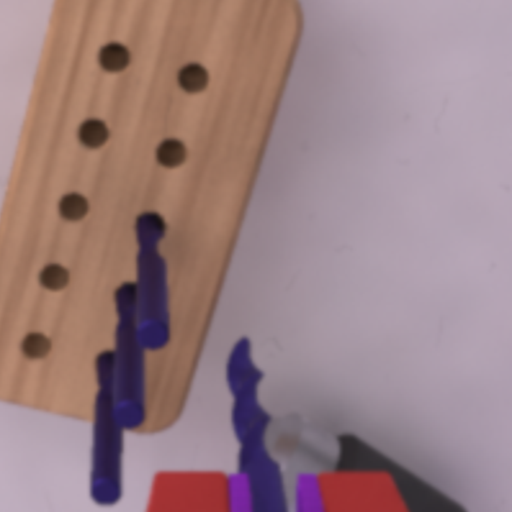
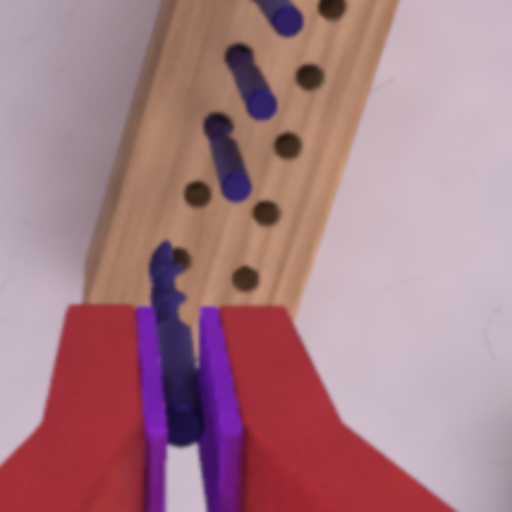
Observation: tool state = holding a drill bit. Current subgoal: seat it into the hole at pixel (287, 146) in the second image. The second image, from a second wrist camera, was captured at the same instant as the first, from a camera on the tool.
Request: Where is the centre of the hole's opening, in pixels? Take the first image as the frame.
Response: (74, 207)
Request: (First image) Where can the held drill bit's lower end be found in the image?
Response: (242, 352)
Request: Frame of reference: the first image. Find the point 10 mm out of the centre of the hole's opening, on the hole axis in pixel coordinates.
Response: (71, 228)
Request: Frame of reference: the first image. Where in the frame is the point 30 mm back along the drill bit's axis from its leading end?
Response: (258, 466)
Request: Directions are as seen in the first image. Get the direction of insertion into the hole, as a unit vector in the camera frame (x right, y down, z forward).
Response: [-0.01, -0.38, 0.93]
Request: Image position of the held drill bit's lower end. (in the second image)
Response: (164, 255)
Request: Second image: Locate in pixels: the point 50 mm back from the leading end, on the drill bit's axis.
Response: (178, 394)
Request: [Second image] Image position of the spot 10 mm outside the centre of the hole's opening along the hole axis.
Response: (293, 159)
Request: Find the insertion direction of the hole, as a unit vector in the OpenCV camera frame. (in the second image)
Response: [0.03, -0.21, 0.98]
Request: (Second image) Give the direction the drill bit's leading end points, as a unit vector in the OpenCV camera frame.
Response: [0.03, -0.21, 0.98]
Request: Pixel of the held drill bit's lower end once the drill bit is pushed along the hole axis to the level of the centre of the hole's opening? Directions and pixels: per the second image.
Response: (154, 155)
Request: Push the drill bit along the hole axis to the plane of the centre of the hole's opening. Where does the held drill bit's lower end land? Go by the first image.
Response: (219, 196)
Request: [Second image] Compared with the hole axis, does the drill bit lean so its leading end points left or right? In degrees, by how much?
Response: 0 degrees
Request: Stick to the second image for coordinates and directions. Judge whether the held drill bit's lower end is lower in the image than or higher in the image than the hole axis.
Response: lower
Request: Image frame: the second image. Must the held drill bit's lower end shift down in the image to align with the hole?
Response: no
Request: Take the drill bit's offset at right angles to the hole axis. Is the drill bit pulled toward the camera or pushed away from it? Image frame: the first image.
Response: pulled
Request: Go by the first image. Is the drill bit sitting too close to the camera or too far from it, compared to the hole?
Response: Too close
